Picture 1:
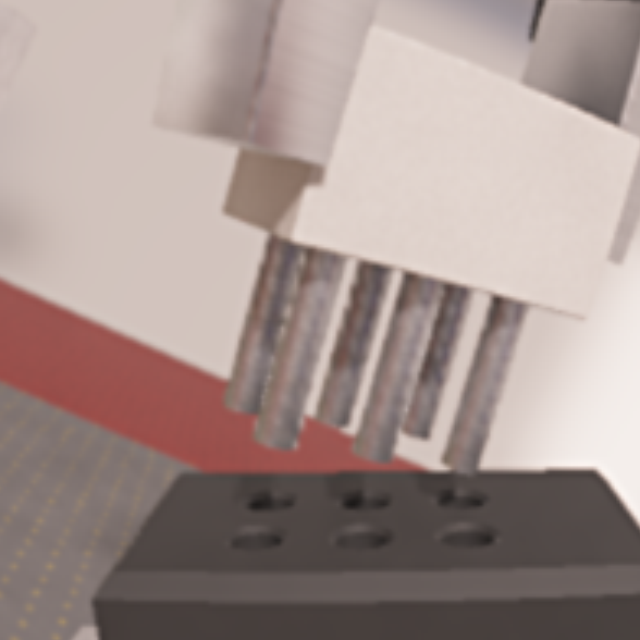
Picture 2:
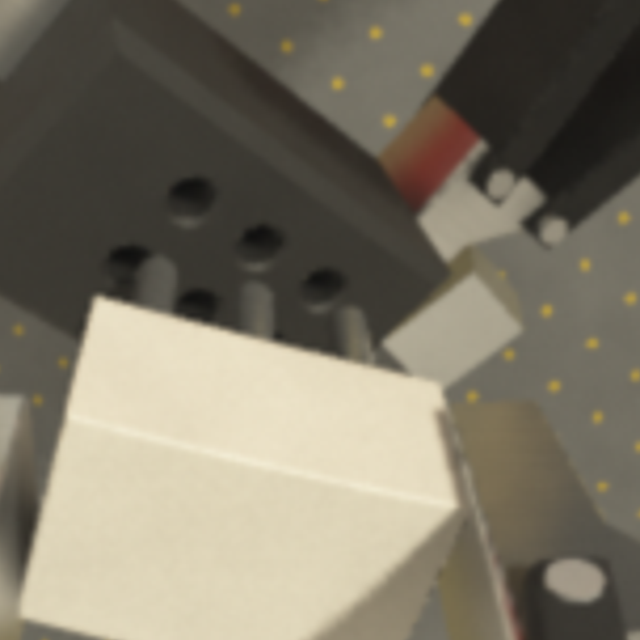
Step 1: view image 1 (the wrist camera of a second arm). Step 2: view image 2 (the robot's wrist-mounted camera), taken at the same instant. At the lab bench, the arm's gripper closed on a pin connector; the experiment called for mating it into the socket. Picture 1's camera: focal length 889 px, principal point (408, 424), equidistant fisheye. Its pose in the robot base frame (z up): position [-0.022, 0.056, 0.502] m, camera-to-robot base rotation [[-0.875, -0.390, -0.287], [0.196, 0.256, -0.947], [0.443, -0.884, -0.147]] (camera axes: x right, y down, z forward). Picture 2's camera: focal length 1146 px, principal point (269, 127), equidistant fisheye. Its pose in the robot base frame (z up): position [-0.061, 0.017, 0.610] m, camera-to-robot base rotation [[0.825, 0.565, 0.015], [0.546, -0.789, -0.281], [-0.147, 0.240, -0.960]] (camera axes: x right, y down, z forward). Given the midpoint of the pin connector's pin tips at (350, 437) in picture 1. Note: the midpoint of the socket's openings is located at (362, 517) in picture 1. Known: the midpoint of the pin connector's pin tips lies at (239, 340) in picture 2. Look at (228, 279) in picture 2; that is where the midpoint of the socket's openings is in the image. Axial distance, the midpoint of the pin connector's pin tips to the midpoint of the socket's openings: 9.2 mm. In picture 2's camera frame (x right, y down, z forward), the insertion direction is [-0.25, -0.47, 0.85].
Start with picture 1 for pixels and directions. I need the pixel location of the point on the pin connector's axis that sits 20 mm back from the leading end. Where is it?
(397, 274)

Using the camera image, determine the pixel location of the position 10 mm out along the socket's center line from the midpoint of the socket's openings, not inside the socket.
(360, 436)

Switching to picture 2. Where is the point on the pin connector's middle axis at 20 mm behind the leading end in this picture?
(237, 431)

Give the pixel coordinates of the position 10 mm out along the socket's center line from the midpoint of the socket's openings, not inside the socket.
(246, 327)

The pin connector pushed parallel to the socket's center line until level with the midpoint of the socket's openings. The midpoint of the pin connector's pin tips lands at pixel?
(223, 296)

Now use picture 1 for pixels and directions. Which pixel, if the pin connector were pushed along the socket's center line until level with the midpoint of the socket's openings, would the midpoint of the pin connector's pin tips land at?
(352, 510)

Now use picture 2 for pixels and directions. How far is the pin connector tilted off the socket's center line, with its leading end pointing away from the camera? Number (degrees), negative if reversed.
13

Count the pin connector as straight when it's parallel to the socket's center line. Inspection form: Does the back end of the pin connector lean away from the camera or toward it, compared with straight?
The back end leans 13° toward the camera.

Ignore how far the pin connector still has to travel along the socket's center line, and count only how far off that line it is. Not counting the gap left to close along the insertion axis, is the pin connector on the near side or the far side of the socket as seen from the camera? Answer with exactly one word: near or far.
far

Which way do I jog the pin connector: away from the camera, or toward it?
toward

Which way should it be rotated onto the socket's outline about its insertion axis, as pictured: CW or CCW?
CW

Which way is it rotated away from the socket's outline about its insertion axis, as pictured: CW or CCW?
CCW

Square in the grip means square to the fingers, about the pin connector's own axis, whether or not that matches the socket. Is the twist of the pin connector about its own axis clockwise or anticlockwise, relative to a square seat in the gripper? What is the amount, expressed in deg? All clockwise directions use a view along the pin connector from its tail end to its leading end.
15 deg clockwise

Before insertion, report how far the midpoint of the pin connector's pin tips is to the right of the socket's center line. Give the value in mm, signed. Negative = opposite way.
-1.5

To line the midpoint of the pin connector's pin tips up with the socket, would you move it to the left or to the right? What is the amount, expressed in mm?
1.5 mm right

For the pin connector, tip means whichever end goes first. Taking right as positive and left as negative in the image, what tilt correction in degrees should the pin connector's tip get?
-10°

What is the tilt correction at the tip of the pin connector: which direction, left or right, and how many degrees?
Left, 10°
